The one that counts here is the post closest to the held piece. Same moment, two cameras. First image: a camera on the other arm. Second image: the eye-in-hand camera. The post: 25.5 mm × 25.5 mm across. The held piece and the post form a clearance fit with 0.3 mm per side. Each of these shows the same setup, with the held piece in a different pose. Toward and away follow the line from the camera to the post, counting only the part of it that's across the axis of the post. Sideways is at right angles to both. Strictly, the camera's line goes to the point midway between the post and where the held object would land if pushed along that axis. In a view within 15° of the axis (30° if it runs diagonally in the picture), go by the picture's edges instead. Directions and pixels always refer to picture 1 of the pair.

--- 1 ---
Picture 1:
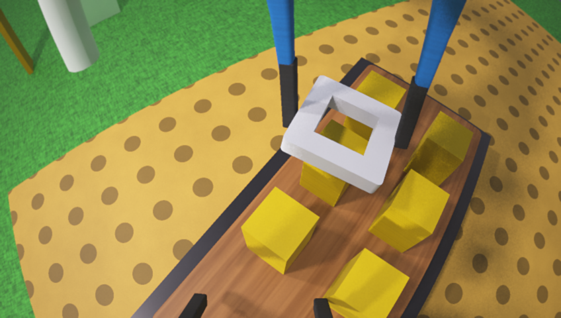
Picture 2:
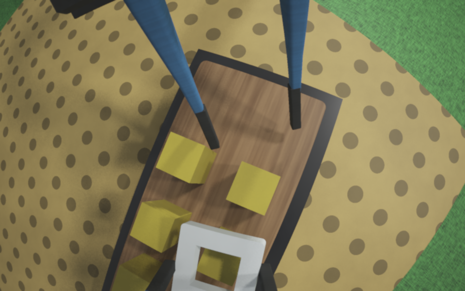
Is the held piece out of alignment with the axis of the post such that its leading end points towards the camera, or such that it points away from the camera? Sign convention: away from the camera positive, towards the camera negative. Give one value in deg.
-3.7
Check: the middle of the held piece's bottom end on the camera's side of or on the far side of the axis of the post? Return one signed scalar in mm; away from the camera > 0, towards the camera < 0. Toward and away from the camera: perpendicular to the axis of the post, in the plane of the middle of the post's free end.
0.2
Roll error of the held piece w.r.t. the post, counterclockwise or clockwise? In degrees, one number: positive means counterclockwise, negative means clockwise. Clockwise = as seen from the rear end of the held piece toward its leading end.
11.4
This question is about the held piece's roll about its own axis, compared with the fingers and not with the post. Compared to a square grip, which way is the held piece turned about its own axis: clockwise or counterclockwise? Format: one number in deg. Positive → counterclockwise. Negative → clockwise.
-9.8

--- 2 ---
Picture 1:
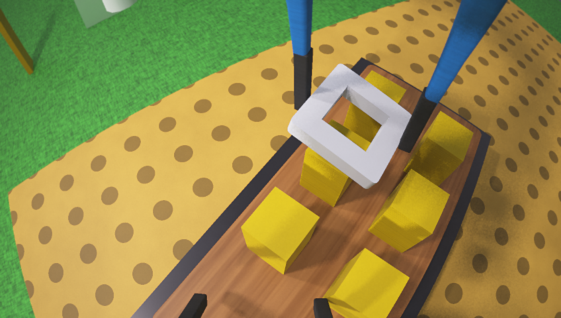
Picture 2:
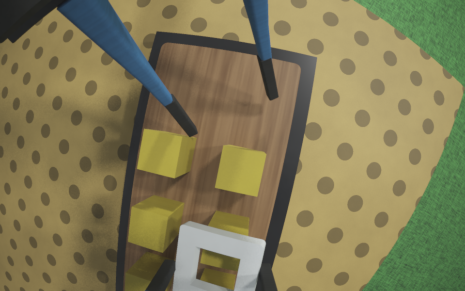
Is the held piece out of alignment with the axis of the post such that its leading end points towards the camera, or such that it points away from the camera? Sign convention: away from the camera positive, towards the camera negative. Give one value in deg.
2.8
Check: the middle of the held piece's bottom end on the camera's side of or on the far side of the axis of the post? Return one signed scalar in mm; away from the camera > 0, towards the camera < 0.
6.1
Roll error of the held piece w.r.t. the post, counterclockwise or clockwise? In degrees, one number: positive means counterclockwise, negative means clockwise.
2.0
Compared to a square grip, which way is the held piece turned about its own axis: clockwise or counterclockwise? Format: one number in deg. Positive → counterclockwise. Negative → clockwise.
-8.9

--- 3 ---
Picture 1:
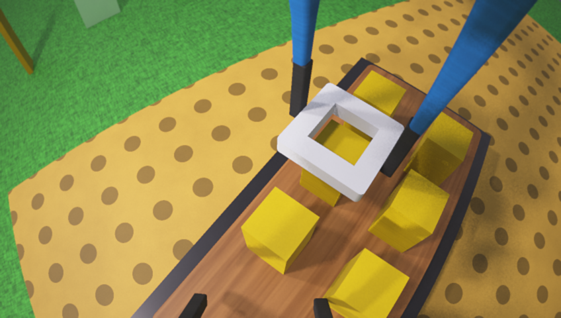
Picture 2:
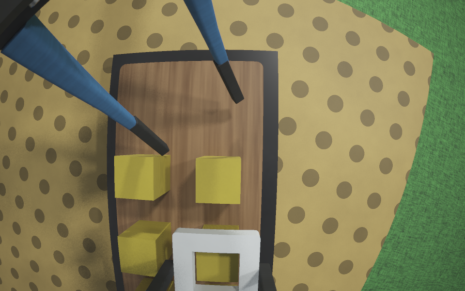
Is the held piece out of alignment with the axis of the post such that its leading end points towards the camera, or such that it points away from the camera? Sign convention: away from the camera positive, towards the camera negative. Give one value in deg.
0.0
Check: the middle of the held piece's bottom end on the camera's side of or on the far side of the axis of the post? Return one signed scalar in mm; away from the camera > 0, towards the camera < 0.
0.0
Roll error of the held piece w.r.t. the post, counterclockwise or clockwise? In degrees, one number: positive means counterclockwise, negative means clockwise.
0.0
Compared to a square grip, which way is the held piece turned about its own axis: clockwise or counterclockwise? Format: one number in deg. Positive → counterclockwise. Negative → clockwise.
0.0

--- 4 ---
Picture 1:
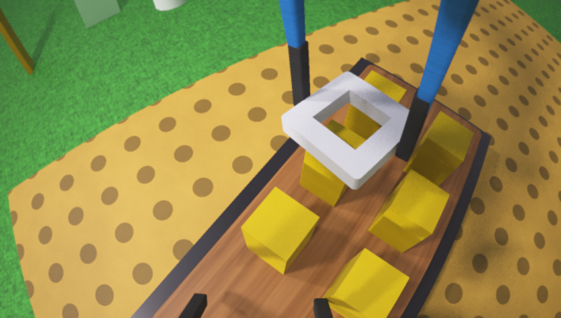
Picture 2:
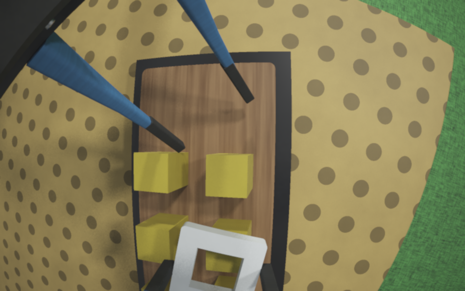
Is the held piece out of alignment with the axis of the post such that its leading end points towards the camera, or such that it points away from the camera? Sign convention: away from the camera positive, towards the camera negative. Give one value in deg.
-2.0
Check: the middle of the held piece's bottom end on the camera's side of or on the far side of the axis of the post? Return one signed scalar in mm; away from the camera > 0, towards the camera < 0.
1.2
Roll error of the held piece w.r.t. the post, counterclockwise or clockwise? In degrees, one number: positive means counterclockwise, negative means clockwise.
-12.2
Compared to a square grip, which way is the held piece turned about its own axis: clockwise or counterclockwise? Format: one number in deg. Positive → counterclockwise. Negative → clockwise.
-12.2
